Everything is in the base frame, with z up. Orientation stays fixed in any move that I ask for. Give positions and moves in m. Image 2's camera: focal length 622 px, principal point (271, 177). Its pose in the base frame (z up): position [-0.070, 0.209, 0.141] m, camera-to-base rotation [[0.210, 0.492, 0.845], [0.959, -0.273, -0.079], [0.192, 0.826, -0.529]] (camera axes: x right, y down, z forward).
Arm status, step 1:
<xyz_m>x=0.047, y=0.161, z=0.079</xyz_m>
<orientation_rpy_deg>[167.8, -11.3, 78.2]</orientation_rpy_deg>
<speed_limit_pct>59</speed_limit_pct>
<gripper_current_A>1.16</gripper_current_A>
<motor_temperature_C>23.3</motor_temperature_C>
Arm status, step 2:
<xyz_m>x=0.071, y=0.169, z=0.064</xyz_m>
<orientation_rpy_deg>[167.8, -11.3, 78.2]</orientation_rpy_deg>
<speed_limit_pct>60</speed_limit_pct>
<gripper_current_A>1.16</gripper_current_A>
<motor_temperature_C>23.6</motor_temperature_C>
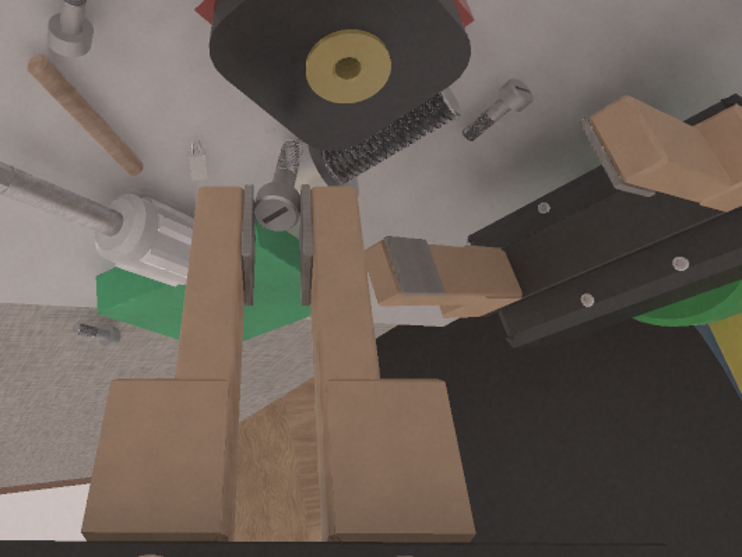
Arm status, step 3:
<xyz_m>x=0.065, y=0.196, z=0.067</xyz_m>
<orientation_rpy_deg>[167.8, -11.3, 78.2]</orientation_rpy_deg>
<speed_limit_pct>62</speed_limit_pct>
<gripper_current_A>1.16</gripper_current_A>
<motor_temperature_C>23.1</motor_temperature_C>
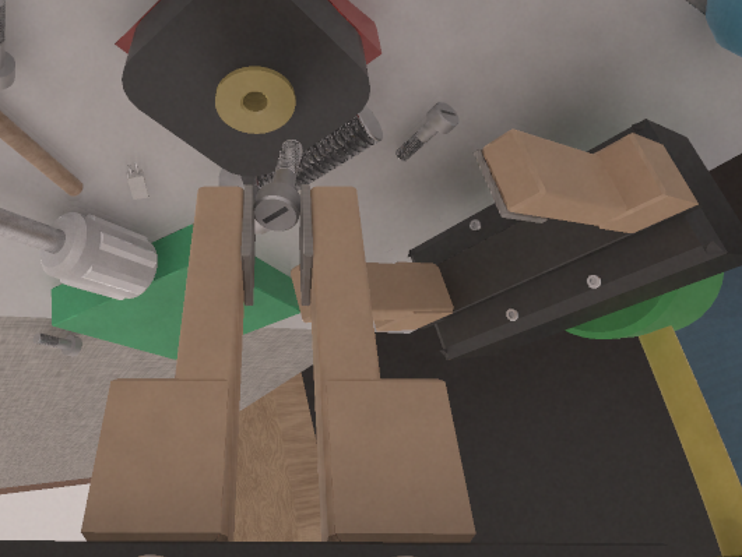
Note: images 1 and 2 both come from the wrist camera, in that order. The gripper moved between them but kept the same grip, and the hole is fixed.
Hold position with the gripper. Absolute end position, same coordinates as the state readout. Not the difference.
x=0.065, y=0.196, z=0.067
